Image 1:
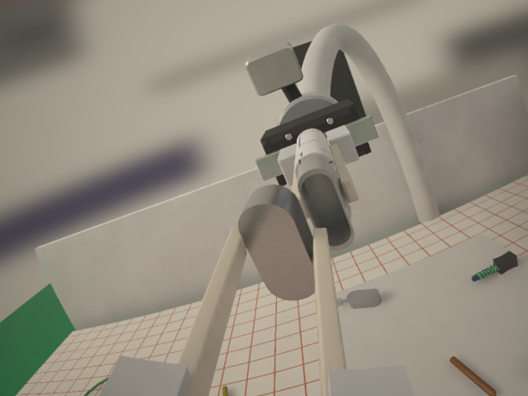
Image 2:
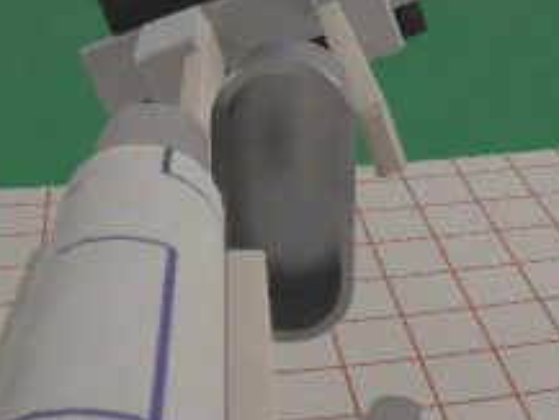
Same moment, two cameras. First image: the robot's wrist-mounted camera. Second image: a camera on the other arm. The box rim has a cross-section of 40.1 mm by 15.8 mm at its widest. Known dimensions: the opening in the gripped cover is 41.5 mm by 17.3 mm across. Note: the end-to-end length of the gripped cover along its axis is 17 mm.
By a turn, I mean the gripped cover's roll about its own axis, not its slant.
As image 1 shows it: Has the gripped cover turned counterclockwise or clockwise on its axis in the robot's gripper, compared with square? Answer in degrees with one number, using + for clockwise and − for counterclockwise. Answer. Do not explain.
-19
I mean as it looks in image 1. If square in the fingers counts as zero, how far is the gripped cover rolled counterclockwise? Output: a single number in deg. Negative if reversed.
19
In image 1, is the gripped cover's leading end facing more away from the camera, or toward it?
Away
